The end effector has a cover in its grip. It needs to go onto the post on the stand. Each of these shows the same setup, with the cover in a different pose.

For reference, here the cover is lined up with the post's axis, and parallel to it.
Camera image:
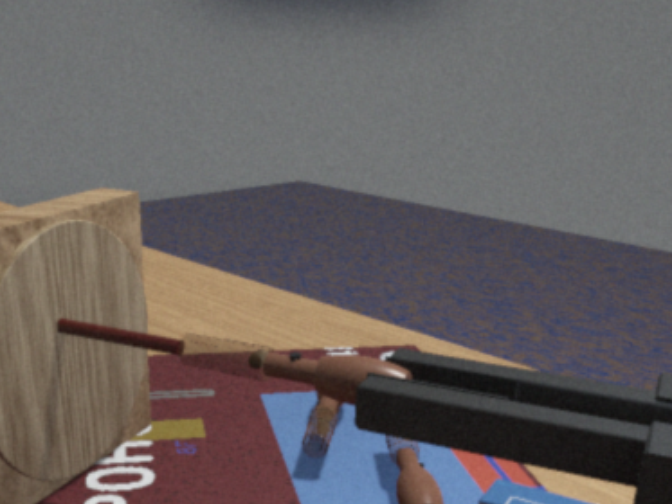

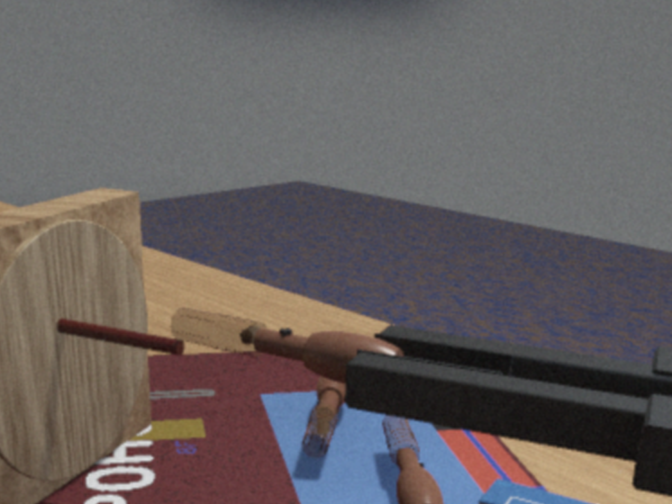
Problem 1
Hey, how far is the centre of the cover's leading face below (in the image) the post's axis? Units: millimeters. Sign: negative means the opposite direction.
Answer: -8.0

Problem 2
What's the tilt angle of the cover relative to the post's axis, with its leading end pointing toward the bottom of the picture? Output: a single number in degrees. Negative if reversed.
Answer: -1.6
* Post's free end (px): (180, 347)
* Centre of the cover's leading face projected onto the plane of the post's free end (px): (178, 323)
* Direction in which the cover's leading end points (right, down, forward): [-0.88, -0.22, 0.41]

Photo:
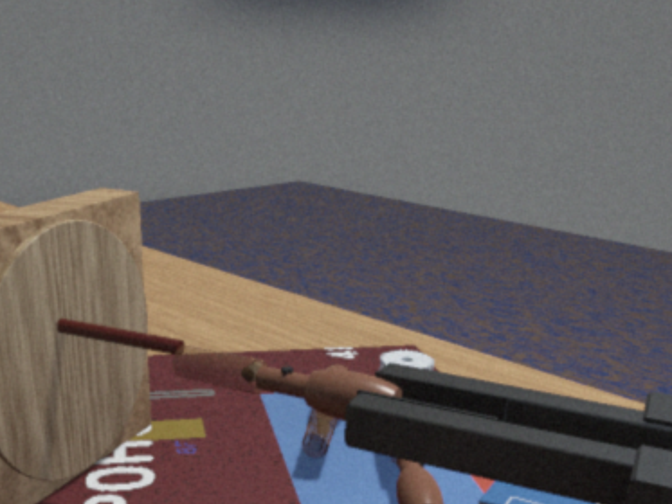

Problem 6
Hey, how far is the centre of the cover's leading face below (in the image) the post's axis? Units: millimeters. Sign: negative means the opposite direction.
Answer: 4.2

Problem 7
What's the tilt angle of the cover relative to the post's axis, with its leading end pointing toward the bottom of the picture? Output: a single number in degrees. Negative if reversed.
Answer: -1.0
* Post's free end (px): (180, 347)
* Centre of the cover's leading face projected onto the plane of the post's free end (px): (180, 360)
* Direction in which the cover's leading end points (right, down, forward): [-0.89, -0.21, 0.39]

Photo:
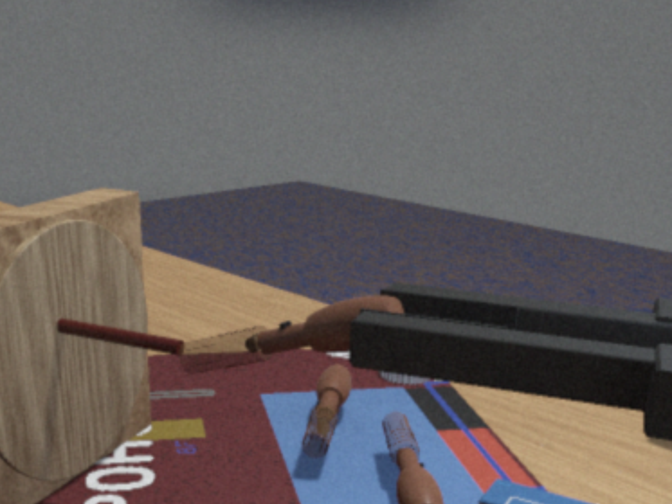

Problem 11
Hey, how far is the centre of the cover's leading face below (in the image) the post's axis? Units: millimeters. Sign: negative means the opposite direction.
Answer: 2.9

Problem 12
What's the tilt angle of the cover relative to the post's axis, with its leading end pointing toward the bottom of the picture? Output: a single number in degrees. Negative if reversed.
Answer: 17.6
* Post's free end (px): (180, 347)
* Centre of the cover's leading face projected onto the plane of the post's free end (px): (180, 356)
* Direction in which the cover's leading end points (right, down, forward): [-0.85, 0.11, 0.51]

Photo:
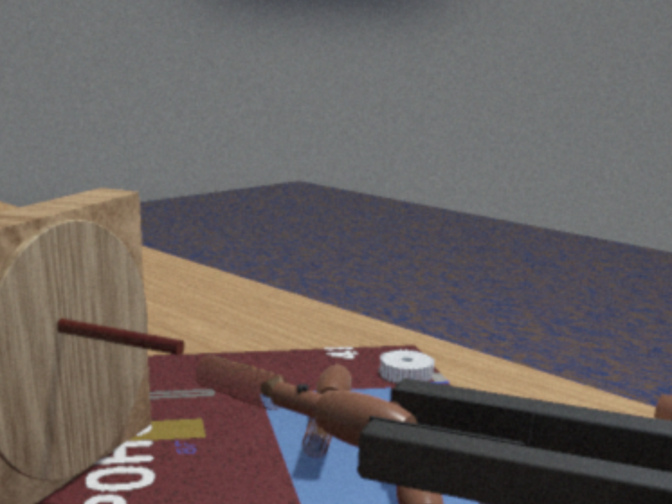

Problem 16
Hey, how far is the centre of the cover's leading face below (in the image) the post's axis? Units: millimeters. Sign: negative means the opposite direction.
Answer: 5.9

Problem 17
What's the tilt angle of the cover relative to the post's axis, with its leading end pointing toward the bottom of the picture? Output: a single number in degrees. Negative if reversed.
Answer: -5.0
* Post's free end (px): (180, 347)
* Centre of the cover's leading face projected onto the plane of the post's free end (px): (174, 364)
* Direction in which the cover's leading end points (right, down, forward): [-0.79, -0.27, 0.55]

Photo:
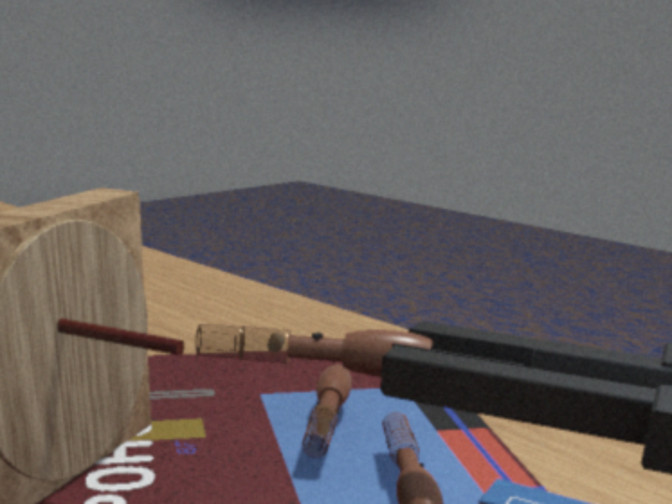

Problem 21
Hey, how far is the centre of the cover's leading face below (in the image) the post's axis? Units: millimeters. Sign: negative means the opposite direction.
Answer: -3.8

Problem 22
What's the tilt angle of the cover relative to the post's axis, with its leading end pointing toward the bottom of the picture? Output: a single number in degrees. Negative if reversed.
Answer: 6.0
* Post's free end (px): (180, 347)
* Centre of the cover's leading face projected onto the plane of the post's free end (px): (184, 337)
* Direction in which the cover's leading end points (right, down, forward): [-0.99, -0.08, 0.09]

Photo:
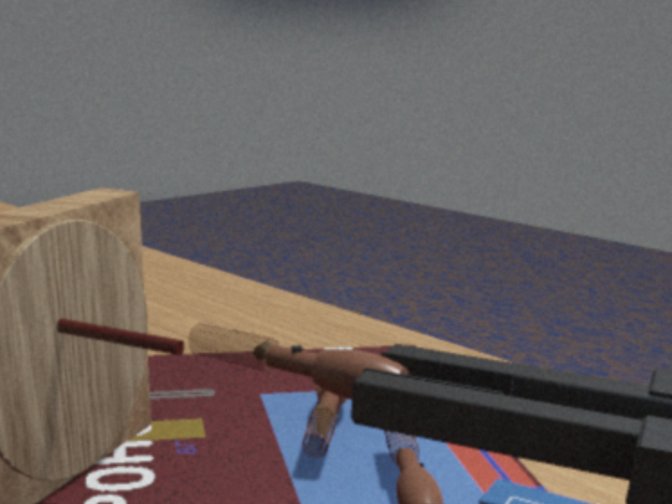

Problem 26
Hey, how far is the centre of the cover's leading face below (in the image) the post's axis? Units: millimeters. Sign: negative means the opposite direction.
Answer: -4.3

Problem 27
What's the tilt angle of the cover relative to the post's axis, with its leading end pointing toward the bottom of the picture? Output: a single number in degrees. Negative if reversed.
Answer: -2.5
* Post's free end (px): (180, 347)
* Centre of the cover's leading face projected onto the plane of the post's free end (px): (195, 337)
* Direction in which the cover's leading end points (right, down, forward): [-0.86, -0.24, 0.45]

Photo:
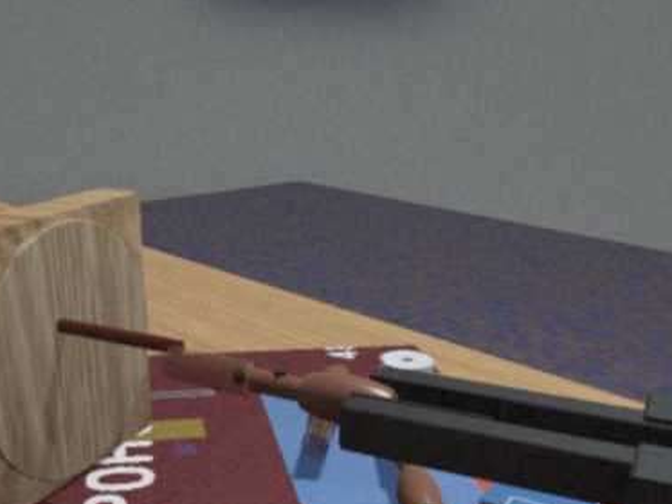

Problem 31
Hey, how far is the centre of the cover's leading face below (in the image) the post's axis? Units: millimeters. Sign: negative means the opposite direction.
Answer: 5.4

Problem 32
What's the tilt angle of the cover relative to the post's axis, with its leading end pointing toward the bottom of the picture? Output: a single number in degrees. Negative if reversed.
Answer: -1.0
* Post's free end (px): (180, 347)
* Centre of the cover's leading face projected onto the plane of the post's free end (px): (169, 362)
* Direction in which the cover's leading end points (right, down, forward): [-0.91, -0.21, 0.36]
